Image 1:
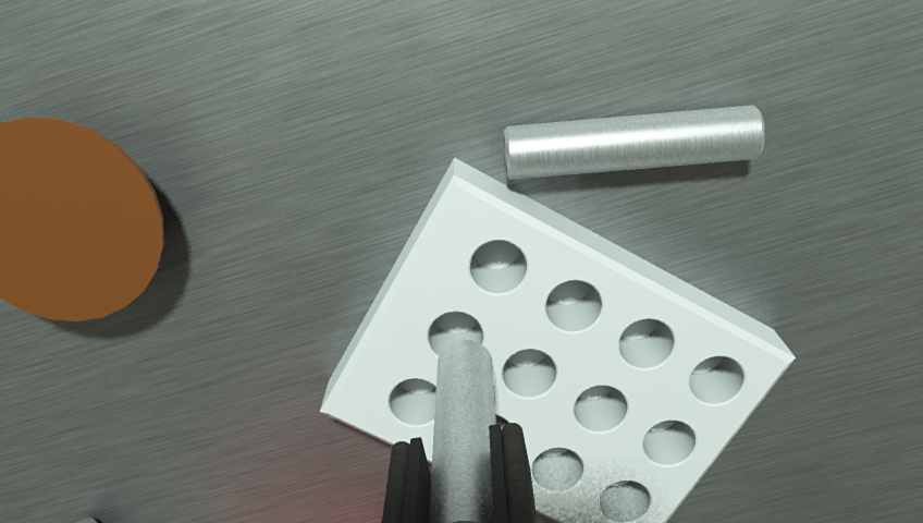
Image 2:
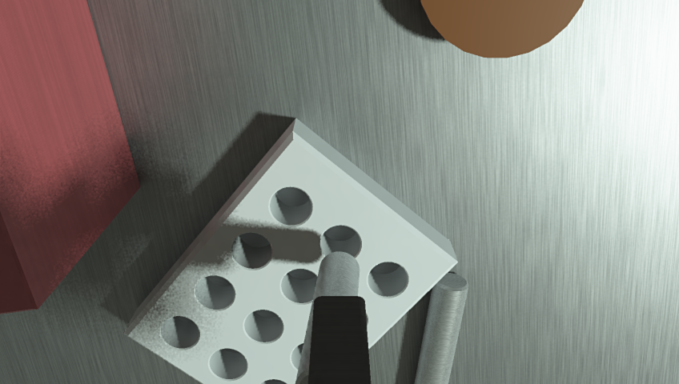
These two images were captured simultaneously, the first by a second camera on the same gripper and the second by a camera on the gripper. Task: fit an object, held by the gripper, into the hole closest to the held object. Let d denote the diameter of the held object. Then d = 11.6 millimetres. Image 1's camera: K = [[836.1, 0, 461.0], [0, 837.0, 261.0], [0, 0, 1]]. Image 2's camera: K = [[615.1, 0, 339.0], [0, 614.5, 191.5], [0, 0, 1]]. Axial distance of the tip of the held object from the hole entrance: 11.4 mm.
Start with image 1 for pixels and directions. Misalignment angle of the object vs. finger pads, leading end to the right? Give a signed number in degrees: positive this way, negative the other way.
1

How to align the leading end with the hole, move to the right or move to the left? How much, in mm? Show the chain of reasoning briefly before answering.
Leading end at (465, 361), hole at (455, 337)
Gap along the axis ≈ 11.4 mm
Pushed straight in, it lands at (464, 337)
Its miss has a component of 9.2 px to the right
Scale that way ≈ 4.46 px/mm
Offset = 9.2 / 4.46 = 2.1 mm
Answer: left, 2.1 mm

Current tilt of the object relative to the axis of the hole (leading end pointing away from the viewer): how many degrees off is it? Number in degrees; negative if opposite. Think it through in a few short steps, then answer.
If it were straight, the object would be seen about 28° from end-on
It's seen about 32° from end-on
Its back end leans 32 - 28 = 4° away from the viewer, so its leading end points toward the viewer
Answer: -4

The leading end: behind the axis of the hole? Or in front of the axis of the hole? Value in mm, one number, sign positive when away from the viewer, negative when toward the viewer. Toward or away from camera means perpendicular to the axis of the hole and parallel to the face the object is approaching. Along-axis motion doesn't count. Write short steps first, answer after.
Image 1: leading end at (465, 361), hole at (455, 337)
Image 2: leading end at (339, 268), hole at (340, 244)
Let g be the gap along the axis, d the offset away from image 1's camera, and s the offset to the right in image 1
s ≈ 2.1 mm
In image 1 it looks 4.9 mm out along the axis: 0.45 g + 0.89 d - 0.01 s = 4.9
In image 2 it looks 6.9 mm out along the axis: 0.44 g - 0.18 d + 0.88 s = 6.9
Solving: g = 11.4 mm, d = -0.2 mm
Answer: -0.2
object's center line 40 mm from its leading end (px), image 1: (464, 489)
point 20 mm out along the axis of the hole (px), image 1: (455, 382)
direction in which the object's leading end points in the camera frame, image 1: [0.00, -0.43, 0.90]
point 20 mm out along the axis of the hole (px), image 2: (340, 276)
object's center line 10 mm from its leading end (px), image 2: (337, 285)
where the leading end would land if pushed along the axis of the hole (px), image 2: (339, 250)

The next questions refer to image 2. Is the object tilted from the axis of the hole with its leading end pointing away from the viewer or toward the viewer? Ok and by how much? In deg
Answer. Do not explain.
away, 1 degree

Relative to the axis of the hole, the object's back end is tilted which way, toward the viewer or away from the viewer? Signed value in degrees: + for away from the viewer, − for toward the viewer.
-1
